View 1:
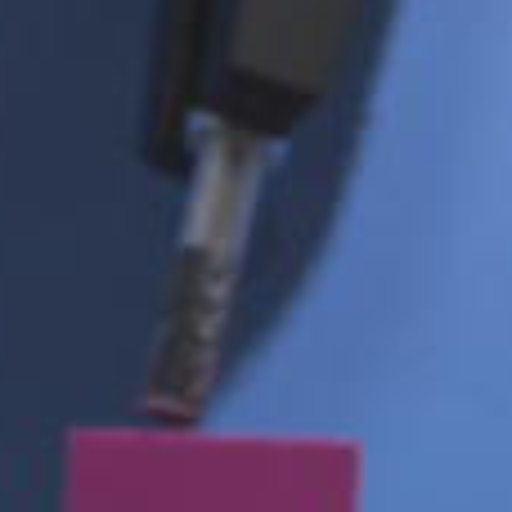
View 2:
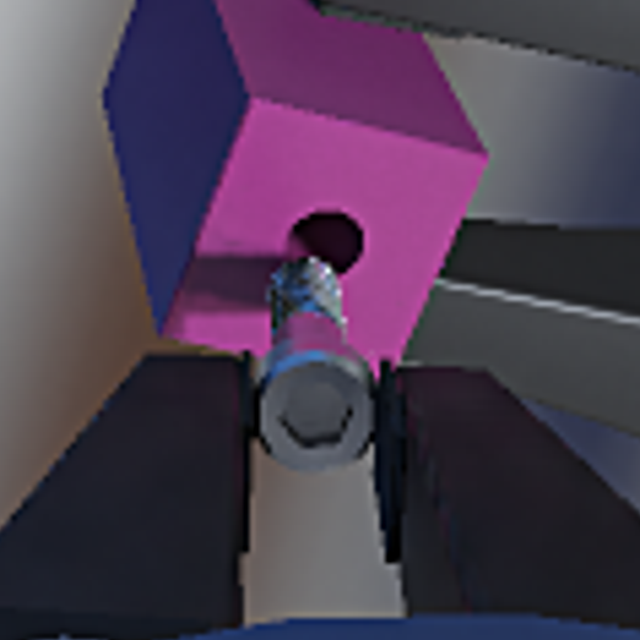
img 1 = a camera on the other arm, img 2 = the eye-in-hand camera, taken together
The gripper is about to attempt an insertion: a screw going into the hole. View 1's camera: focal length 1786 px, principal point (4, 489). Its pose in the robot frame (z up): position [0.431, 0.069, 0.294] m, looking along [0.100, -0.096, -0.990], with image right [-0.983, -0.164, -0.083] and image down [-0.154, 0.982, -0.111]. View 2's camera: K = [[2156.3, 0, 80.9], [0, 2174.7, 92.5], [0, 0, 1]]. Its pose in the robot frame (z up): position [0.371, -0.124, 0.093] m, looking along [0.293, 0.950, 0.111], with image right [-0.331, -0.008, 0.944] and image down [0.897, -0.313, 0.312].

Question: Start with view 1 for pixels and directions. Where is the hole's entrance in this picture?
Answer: (211, 435)
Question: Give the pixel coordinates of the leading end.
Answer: (169, 416)
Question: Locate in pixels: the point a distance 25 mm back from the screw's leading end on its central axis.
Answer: (232, 159)
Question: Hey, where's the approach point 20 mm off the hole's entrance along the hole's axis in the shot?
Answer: (220, 207)
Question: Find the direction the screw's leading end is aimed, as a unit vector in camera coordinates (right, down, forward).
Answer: [-0.25, 0.95, -0.20]
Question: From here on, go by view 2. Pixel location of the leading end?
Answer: (303, 290)
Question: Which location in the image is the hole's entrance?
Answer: (324, 245)
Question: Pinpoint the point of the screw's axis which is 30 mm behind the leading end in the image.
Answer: (315, 414)
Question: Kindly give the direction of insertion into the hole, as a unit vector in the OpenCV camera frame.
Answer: [-0.10, -0.45, 0.89]
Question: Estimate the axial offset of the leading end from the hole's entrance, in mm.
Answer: 1.6 mm
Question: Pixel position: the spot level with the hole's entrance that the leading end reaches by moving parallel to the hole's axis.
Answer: (300, 280)
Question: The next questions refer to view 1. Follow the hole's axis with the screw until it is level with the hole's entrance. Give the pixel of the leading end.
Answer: (168, 434)
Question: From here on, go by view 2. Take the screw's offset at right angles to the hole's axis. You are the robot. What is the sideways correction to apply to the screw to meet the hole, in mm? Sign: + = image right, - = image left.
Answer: +2.9 mm
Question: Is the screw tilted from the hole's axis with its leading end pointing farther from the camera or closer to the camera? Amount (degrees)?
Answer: farther, 18°
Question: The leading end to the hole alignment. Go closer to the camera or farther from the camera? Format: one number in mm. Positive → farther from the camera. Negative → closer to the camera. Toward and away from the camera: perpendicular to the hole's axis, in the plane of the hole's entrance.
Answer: -2.5
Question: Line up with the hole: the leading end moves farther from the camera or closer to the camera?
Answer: closer
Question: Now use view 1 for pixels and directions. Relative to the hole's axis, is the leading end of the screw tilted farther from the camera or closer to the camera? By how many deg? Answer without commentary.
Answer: closer, 15°
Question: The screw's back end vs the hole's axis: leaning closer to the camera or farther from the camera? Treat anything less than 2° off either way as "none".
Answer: farther
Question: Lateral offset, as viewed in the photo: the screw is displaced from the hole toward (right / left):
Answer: Left
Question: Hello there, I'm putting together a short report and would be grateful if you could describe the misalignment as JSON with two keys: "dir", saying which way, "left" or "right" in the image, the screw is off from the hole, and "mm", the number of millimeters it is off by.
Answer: {"dir": "left", "mm": 3.8}
